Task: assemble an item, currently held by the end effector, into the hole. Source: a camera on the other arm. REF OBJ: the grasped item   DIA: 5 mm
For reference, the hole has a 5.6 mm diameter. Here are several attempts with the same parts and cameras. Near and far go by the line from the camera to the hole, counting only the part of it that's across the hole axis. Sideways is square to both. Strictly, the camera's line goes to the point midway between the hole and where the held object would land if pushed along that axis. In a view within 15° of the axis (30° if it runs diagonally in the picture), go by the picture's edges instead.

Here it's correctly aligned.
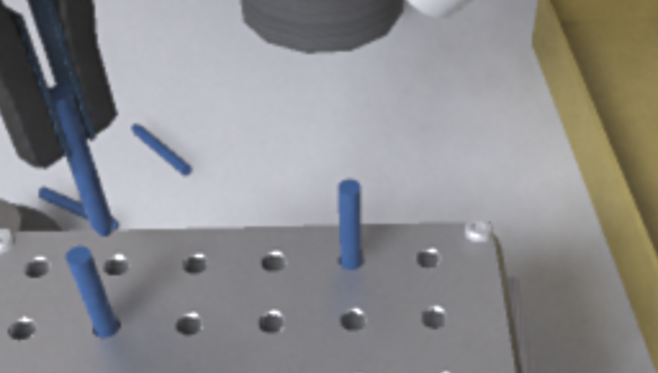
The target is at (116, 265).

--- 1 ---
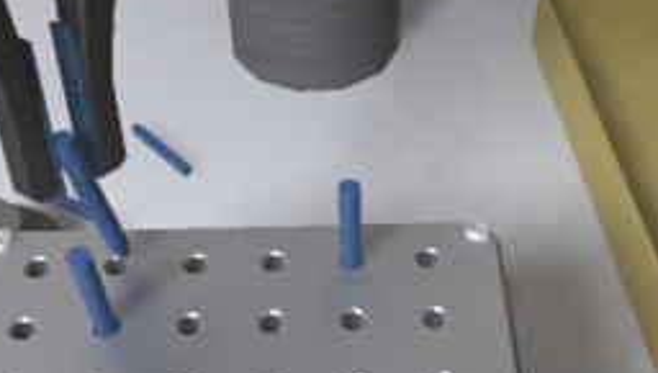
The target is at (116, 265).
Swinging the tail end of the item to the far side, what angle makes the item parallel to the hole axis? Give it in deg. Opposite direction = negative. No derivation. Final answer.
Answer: +4
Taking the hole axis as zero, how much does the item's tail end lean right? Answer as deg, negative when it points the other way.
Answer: -7
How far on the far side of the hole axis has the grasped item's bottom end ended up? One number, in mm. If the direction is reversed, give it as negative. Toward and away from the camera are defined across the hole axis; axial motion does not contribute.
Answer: +1
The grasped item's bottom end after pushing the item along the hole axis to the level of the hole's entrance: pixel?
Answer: (125, 260)

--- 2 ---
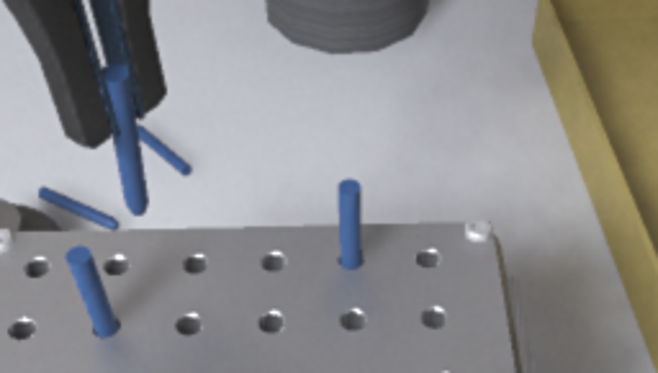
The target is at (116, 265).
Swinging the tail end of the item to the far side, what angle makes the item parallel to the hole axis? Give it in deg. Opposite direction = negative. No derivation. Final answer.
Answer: +6
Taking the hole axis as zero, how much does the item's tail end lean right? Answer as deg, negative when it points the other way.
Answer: +4
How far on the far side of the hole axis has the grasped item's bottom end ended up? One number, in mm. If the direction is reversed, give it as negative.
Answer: -4
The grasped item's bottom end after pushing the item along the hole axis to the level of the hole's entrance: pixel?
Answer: (155, 270)

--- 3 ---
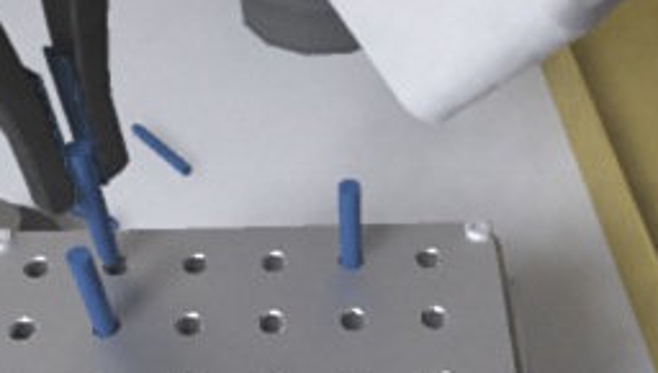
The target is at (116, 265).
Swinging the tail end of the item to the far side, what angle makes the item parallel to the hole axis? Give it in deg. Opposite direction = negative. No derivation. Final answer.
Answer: +7
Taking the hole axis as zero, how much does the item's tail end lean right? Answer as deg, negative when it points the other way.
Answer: +2
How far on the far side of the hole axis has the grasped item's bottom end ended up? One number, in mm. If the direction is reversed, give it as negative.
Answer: +2
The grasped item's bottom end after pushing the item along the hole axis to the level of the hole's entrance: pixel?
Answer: (111, 262)

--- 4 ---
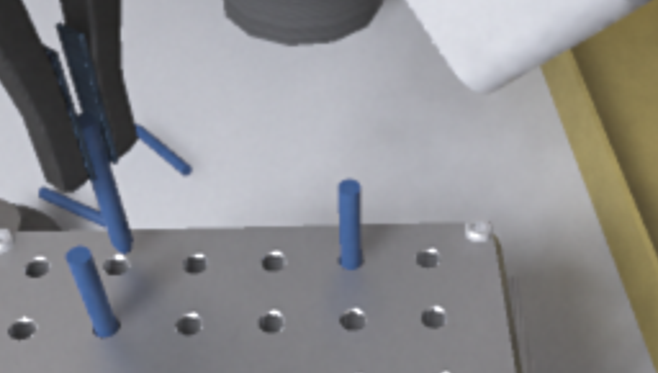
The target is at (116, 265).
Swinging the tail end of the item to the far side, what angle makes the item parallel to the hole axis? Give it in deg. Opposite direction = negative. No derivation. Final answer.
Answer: 0
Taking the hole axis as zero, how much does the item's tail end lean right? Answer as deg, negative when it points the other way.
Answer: 0
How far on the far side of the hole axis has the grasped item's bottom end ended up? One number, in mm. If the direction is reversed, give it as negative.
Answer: +2
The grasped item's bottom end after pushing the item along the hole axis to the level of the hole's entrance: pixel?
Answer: (127, 256)

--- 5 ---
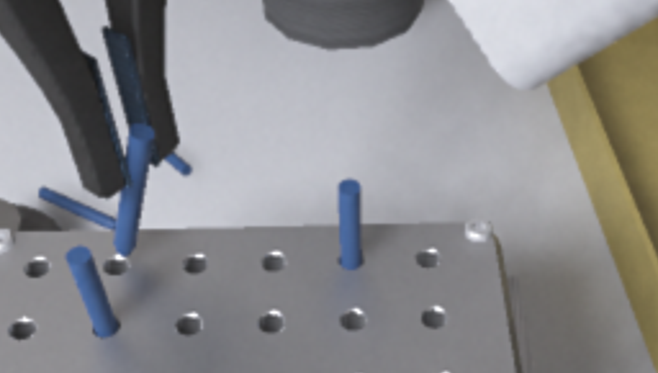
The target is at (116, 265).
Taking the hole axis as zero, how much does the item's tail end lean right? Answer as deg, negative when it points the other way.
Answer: +17
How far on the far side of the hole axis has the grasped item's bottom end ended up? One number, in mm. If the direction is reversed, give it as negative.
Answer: +2
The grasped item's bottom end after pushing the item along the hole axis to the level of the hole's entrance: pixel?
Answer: (125, 258)

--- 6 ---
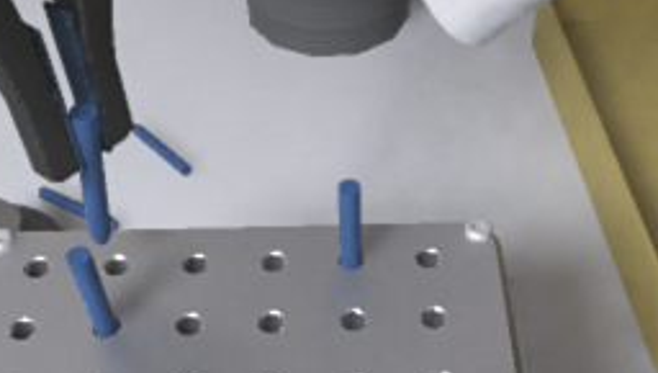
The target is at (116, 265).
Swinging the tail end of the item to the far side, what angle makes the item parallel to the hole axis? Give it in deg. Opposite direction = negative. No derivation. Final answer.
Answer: +6
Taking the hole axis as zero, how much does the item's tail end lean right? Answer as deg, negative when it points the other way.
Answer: +7
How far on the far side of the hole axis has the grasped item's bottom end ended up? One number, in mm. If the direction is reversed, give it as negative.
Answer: -1
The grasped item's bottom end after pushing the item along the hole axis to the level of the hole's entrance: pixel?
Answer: (112, 270)

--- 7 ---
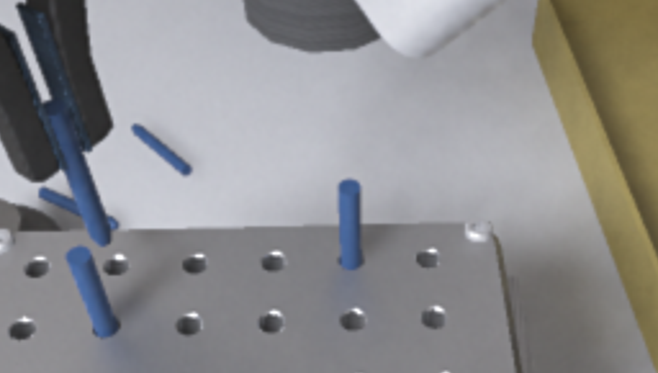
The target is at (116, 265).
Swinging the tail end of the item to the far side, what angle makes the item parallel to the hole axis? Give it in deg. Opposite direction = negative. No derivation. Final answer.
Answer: +1
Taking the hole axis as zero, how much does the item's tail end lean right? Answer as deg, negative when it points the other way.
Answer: -1
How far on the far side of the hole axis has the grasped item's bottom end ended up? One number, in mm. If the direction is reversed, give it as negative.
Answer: -1
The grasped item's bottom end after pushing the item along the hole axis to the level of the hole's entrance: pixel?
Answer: (114, 270)
